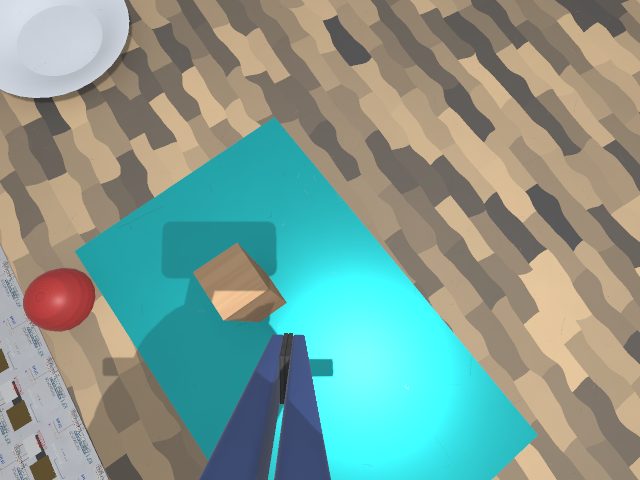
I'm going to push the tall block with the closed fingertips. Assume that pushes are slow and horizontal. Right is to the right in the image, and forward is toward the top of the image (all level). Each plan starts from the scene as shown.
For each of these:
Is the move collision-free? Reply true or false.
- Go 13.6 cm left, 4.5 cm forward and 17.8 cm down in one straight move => false
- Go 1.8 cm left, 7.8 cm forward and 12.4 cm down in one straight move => false
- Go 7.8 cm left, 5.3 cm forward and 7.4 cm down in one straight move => false
